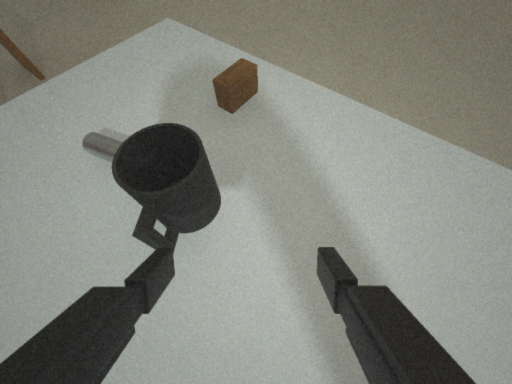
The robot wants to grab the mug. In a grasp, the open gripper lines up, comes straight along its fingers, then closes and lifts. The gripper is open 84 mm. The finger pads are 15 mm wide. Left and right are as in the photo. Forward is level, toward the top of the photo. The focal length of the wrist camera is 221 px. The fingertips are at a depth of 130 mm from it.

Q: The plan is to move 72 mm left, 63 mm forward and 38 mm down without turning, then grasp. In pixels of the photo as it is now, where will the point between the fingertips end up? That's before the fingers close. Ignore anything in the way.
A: [168, 198]

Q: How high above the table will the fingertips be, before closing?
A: 64 mm

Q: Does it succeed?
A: Yes.
